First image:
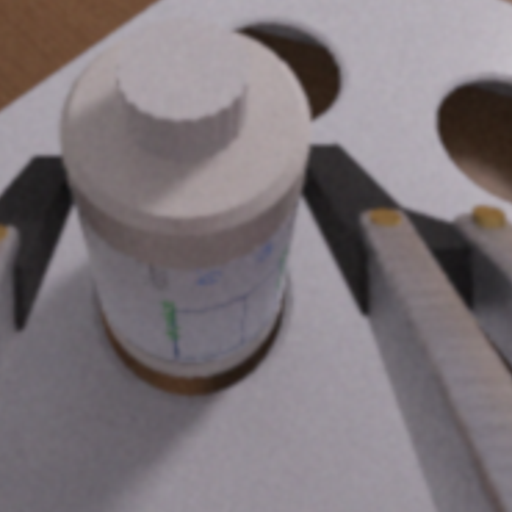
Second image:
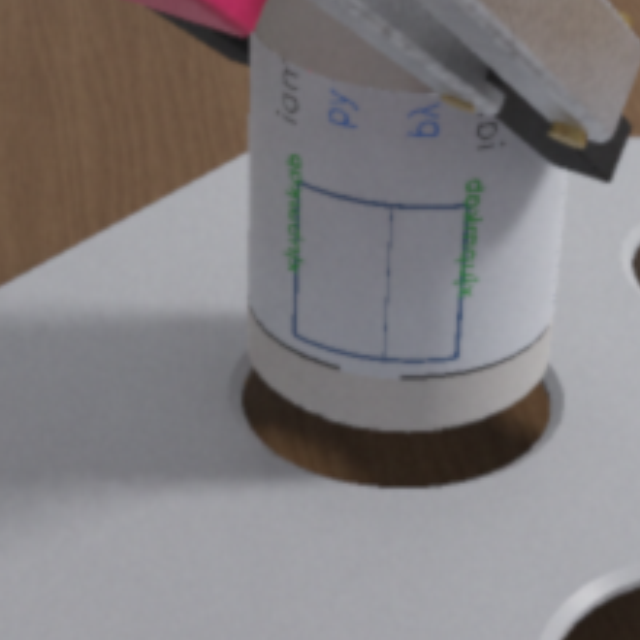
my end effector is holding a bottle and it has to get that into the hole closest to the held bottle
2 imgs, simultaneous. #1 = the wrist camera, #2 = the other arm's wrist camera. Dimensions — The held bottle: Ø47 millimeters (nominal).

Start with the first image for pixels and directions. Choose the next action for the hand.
It's lined up and straight, so push it straight in.
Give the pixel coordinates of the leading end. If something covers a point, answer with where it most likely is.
(190, 274)
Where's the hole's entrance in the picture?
(191, 285)
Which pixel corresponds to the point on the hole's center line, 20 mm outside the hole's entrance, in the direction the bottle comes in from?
(190, 250)
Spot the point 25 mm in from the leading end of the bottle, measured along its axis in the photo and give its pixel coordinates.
(188, 226)
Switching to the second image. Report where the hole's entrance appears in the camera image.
(398, 390)
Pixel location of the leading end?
(399, 353)
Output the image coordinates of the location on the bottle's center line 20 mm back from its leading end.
(405, 242)
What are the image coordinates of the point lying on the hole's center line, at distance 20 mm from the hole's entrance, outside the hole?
(404, 281)
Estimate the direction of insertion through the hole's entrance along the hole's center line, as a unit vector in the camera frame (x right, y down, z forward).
[-0.10, 0.88, 0.47]
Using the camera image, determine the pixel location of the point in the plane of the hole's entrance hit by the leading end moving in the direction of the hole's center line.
(396, 390)
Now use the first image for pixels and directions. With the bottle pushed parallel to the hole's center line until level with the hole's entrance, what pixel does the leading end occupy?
(191, 286)
